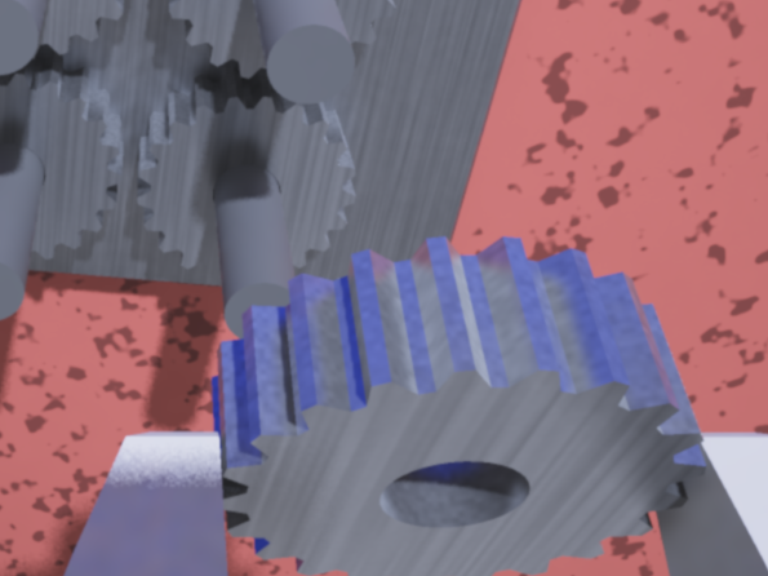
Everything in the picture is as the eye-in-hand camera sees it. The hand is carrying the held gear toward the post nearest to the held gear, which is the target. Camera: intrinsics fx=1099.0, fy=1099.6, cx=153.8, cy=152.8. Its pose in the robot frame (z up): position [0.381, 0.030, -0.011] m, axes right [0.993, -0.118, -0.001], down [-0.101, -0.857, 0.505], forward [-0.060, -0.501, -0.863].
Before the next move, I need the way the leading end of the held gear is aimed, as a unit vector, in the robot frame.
[0.03, 0.29, -0.96]
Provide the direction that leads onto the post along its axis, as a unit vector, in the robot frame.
[0.00, 0.00, -1.00]
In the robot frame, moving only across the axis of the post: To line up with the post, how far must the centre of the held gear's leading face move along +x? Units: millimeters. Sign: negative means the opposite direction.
-3
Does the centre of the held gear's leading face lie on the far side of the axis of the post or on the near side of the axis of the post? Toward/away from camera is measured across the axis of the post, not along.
Far side
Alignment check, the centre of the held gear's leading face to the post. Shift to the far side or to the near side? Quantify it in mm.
4 mm to the near side
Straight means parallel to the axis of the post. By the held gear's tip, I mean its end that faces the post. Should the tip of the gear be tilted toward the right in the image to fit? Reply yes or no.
no
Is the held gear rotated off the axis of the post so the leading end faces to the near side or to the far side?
Near side
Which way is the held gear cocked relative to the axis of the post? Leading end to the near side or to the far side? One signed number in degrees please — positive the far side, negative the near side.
-16
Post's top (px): [310, 65]
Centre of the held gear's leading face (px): [429, 371]
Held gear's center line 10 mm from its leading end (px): [451, 480]
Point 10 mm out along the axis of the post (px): [321, 101]
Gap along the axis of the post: 54 mm
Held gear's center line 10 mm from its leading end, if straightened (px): [457, 458]
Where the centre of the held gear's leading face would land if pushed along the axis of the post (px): [339, 86]
